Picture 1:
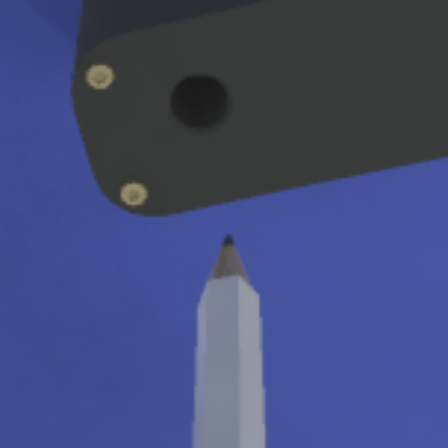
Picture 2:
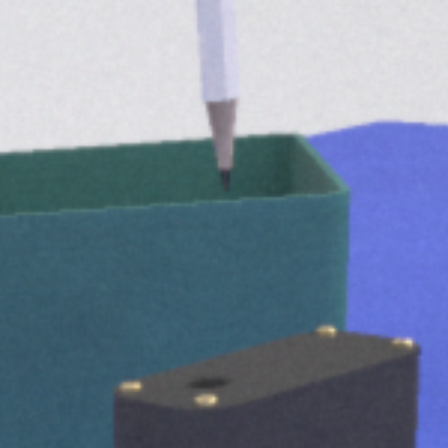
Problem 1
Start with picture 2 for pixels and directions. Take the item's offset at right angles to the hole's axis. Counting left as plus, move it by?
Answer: 4 mm
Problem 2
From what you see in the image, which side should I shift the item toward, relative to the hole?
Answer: The left
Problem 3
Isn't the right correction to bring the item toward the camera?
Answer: No
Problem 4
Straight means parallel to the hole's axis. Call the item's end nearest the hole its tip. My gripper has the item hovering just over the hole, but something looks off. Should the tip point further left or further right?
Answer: Further left.
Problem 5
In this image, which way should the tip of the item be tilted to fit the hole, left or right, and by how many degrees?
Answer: Left, 4 degrees
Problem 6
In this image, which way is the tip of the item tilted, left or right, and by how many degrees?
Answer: Right, 4 degrees
